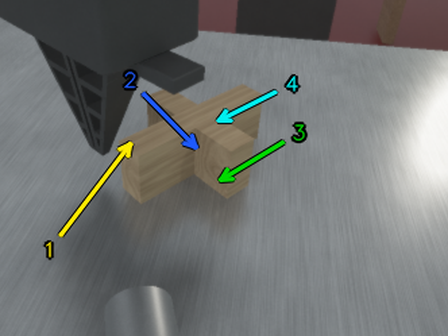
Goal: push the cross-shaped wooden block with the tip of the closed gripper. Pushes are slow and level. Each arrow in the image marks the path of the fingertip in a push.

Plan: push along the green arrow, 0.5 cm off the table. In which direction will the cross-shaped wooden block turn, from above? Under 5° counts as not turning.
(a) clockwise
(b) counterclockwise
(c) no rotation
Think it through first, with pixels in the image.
The push goes from (282, 142) to (220, 180).
In the image, it goes mostly left.
The center of mass is at (195, 139). Projected to the push's height, it's at (195, 154).
The push's line passes below the center of mass.
Pushing left, below the center of mass, turns it clockwise.
Answer: a
